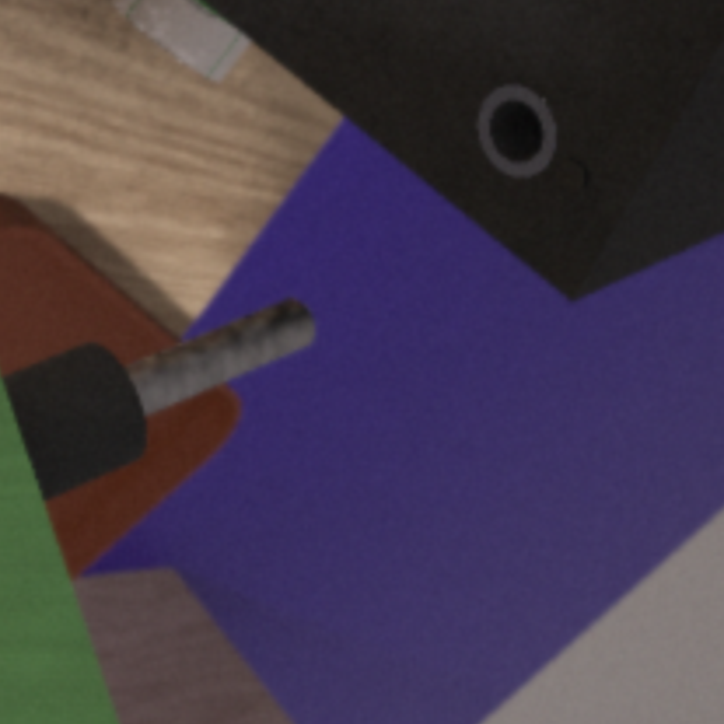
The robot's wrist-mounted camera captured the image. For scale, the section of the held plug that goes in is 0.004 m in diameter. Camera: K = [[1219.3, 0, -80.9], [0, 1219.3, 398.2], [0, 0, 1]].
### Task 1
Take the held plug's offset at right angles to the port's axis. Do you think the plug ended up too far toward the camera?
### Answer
No

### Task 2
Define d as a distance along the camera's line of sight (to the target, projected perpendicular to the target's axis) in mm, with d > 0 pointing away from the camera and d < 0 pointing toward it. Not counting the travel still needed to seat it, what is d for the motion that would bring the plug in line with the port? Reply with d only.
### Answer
-19.5

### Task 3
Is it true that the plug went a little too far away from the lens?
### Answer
Yes

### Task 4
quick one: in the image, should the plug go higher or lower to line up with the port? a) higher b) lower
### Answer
a

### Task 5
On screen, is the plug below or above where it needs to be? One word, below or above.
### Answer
below
